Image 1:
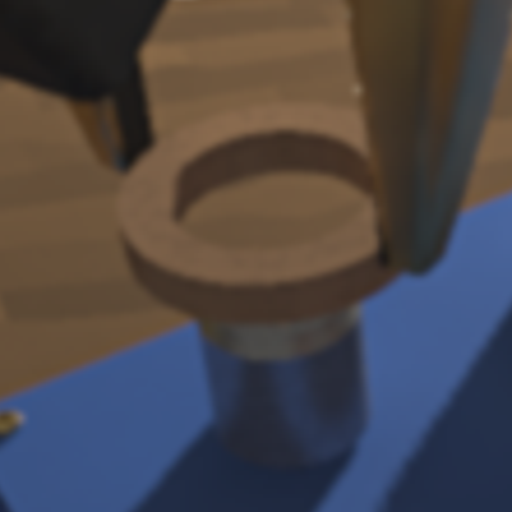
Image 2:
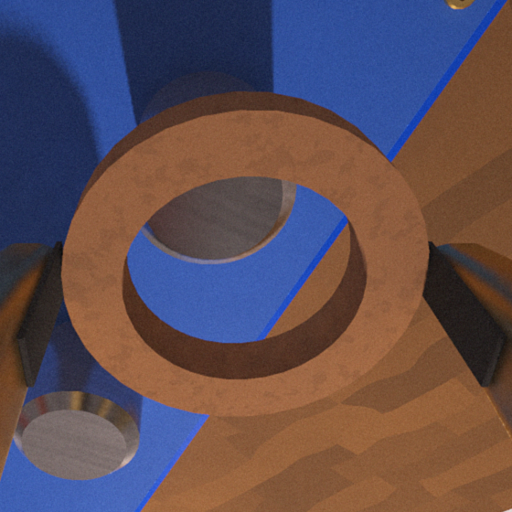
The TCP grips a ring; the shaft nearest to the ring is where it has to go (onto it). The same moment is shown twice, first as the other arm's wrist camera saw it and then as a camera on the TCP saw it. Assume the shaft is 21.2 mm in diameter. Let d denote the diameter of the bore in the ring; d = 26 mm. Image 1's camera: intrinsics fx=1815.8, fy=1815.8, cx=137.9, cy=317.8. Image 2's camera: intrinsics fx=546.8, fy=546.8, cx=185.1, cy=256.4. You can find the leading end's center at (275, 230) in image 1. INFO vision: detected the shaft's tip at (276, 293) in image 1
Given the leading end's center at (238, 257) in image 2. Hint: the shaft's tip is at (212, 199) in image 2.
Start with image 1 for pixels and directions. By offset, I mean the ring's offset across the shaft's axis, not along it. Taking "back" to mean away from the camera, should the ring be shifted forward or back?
forward
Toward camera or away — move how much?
5 mm toward the camera.
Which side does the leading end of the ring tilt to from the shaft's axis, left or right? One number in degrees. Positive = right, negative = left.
0
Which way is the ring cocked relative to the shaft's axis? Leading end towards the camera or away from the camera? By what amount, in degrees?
0°
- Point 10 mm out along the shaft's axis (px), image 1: (268, 230)
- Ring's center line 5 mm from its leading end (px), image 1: (271, 198)
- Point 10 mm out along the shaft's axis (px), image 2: (216, 240)
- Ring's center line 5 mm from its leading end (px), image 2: (242, 281)
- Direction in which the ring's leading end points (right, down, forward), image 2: [-0.01, -0.52, 0.85]
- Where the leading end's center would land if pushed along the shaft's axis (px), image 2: (234, 233)
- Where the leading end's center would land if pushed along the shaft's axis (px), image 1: (280, 266)
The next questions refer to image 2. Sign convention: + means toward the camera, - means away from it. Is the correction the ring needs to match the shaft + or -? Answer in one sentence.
The correction is +.
